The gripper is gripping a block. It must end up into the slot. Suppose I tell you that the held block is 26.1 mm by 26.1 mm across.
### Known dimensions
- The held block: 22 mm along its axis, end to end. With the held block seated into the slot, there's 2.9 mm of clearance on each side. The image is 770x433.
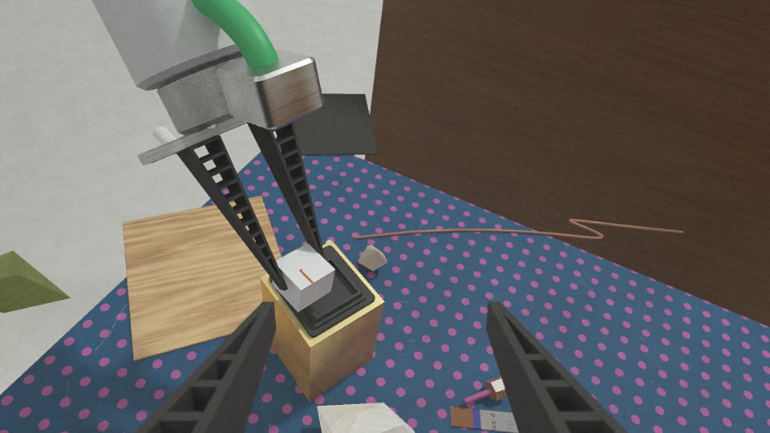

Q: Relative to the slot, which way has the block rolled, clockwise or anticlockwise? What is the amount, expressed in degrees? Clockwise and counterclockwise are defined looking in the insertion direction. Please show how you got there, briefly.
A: Across its lower end, its midline runs from (284, 298) to (317, 278)
Matched to the slot, that would run from (283, 296) to (319, 279)
So it's rolled about 6° anticlockwise
Final answer: 6° anticlockwise
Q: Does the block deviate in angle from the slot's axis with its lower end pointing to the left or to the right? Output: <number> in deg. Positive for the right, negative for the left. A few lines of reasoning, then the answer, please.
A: Lower end at (301, 287)
20 mm back along its center line: (304, 267)
If it were straight, that would be at (301, 269)
The difference has a component of 2.8 px to the right
At about 1.69 px/mm, that's 2.8 / 1.69 = 1.7 mm
Its back end leans asin(1.7 / 20) = 5° that way, so its lower end points to the left
Final answer: -5
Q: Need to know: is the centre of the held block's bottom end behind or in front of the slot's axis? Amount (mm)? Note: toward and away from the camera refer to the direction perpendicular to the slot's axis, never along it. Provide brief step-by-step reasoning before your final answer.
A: Lower end at (301, 287), slot at (324, 286)
Gap along the axis ≈ 12.9 mm
Pushed straight in, it lands at (301, 298)
Its miss has a component of 12.7 px toward the viewer
Scale that way ≈ 1.29 px/mm
Offset = 12.7 / 1.29 = 9.8 mm
Final answer: 9.8 mm in front
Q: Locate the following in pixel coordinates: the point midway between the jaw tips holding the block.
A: (303, 276)
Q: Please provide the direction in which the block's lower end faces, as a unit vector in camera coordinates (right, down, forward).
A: [-0.19, 0.70, 0.69]
